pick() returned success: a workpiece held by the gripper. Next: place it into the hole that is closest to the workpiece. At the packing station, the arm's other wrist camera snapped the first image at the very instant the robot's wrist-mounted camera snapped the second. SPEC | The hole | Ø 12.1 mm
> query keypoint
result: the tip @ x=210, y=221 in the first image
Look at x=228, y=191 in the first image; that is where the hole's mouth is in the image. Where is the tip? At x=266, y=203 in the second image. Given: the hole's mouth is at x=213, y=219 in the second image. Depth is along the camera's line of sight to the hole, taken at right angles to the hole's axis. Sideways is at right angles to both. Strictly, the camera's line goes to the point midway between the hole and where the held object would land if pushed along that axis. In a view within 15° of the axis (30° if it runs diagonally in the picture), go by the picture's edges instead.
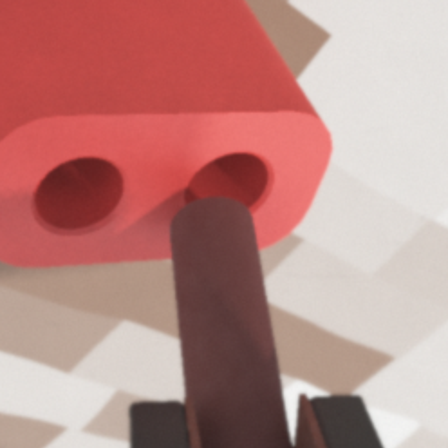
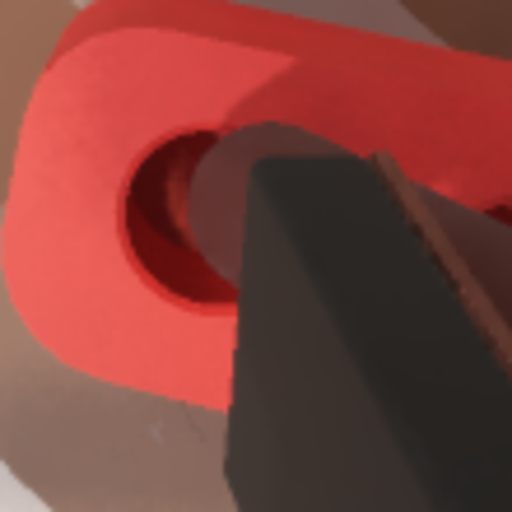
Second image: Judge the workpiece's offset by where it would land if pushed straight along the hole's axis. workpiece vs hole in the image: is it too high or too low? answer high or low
high
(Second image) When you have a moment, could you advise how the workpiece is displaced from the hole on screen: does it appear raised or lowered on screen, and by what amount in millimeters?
Raised, 1.8 mm
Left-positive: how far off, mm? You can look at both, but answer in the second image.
-3.5 mm
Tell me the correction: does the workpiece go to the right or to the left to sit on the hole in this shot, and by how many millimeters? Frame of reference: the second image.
To the left, 3.5 millimeters
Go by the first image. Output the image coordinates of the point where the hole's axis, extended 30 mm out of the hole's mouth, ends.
x=312, y=356
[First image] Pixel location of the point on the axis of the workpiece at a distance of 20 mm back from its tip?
x=225, y=334
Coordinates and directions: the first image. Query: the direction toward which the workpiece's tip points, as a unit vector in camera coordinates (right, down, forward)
[-0.02, -0.80, 0.60]
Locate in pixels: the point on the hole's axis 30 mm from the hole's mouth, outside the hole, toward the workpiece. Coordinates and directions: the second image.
x=226, y=317
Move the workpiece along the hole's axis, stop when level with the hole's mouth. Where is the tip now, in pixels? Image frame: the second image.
x=264, y=195
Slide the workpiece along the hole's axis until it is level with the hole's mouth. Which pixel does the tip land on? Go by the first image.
x=203, y=206
